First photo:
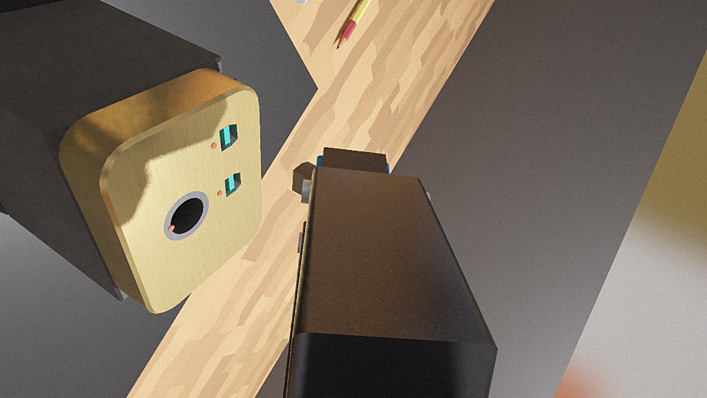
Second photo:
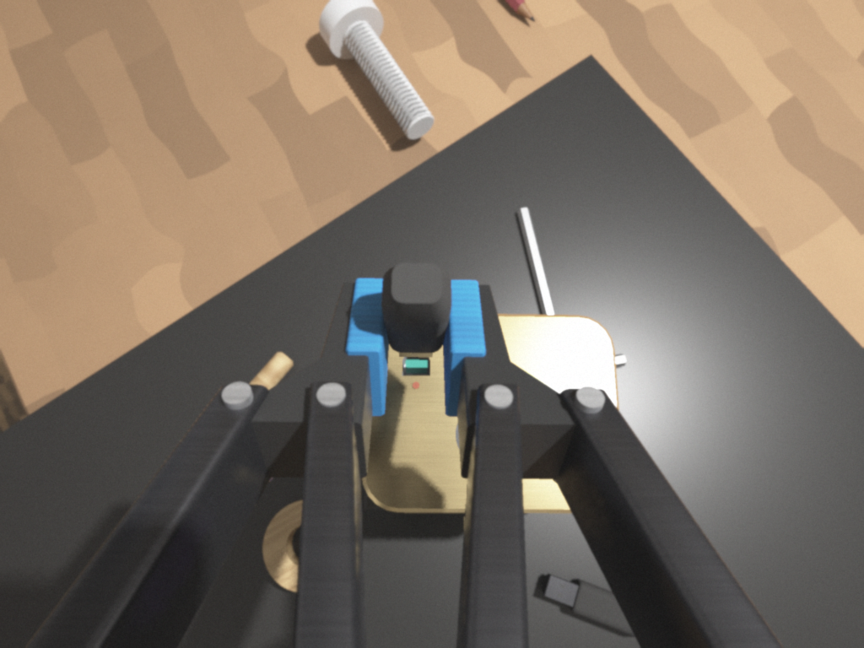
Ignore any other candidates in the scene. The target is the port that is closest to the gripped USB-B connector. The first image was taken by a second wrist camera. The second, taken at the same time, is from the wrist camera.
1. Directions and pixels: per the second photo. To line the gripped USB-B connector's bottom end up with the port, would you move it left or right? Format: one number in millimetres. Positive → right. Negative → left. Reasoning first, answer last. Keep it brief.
Leading end at [416, 342], port at [416, 363]
Gap along the axis ≈ 28.2 mm
Pushed straight in, it lands at [416, 363]
Its miss has a component of 0.1 px left
Scale that way ≈ 3.4 px/mm
Offset = 0.1 / 3.4 = 0.0 mm
Answer: 0.0
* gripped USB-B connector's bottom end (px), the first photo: [299, 173]
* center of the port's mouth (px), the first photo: [228, 136]
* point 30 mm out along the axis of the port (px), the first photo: [304, 176]
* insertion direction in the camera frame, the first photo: [-0.85, -0.45, 0.29]
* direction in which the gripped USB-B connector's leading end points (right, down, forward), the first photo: [-0.85, -0.45, 0.28]
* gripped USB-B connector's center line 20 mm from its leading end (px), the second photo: [416, 321]
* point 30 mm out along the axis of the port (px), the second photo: [416, 341]
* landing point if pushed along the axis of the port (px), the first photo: [229, 136]
